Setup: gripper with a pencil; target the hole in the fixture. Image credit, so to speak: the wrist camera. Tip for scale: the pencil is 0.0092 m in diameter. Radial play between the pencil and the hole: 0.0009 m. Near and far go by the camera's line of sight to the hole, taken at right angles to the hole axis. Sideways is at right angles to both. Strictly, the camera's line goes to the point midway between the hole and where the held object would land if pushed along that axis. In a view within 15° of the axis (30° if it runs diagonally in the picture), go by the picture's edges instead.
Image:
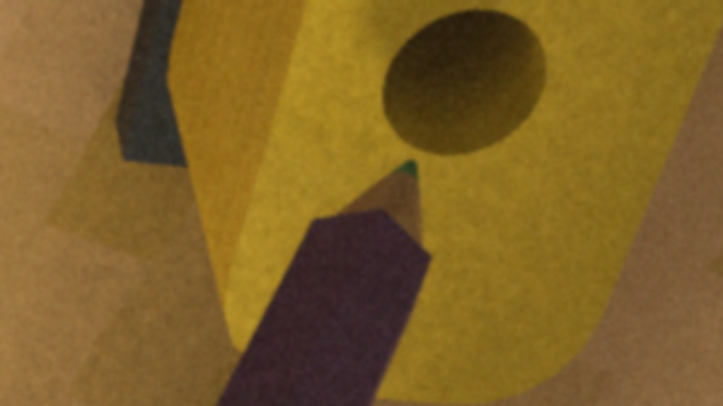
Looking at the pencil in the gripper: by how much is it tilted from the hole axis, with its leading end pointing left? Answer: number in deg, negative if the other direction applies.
-21
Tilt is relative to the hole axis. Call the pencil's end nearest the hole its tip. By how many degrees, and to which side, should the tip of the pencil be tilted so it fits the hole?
21° to the left
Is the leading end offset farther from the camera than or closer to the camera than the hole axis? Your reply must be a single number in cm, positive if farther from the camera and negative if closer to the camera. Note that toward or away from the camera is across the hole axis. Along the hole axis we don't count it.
0.3
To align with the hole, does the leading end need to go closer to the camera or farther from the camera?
closer
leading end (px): (411,165)
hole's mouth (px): (464,83)
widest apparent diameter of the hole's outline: 172 px
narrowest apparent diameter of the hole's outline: 137 px
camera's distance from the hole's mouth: 17.5 cm
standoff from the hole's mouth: 0.2 cm
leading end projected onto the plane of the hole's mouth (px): (405,151)
